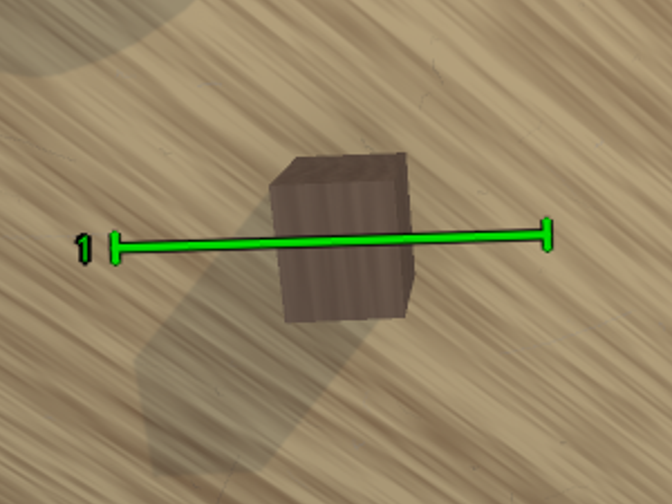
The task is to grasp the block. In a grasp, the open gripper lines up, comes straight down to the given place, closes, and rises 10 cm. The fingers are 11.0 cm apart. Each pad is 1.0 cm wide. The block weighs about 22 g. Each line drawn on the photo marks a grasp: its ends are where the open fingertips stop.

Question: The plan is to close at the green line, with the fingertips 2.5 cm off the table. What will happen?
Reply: It's held firmly, and lifts cleanly.
